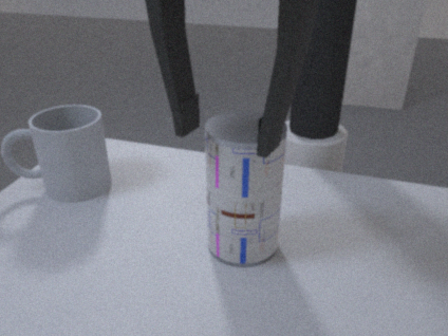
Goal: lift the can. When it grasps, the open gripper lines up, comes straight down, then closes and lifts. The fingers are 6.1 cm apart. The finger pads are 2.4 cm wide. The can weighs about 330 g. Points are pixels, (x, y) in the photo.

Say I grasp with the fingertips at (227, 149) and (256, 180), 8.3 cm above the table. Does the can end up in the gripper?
No
